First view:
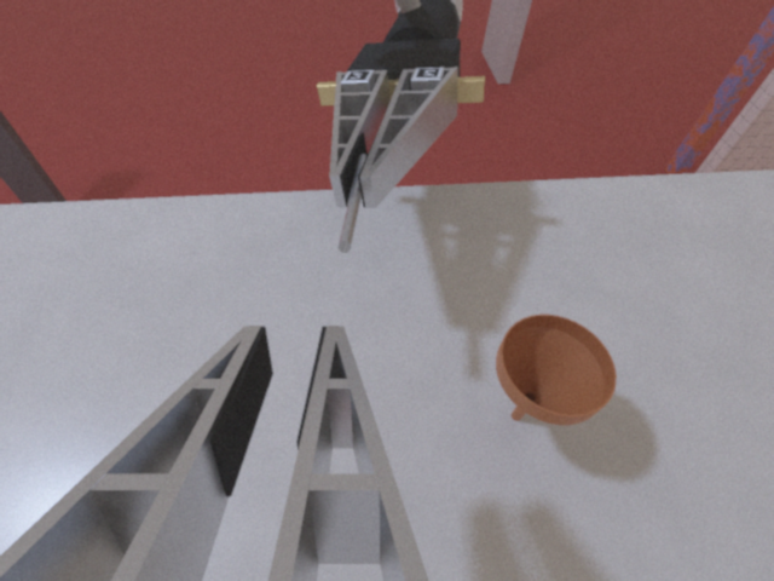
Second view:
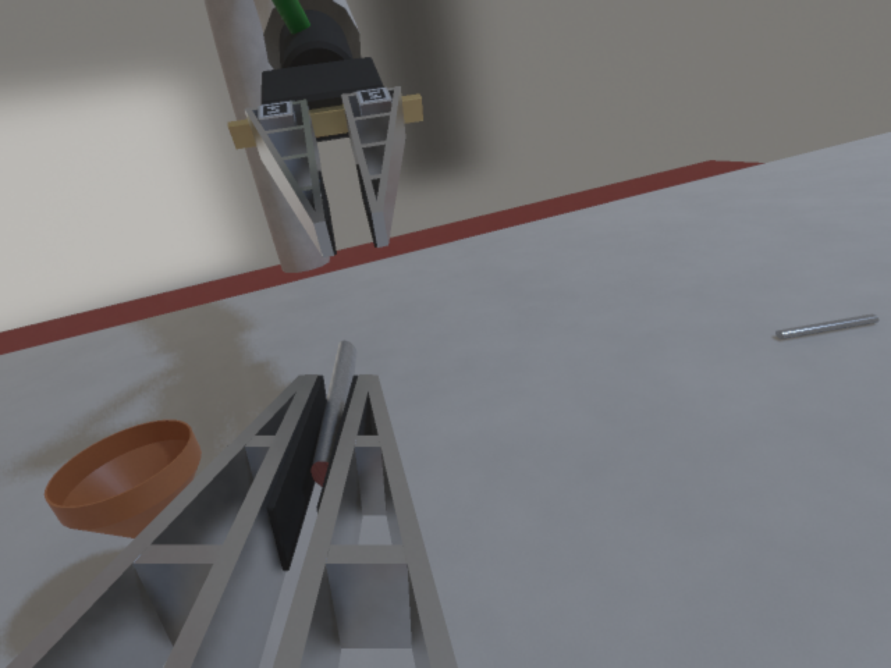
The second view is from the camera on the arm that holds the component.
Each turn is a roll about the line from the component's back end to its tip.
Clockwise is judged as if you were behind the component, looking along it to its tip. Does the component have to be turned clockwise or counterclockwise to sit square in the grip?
clockwise
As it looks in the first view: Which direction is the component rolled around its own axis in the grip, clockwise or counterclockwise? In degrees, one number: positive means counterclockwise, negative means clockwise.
-22
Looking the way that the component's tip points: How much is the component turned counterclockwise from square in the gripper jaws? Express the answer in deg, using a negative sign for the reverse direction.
22
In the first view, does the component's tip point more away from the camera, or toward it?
toward
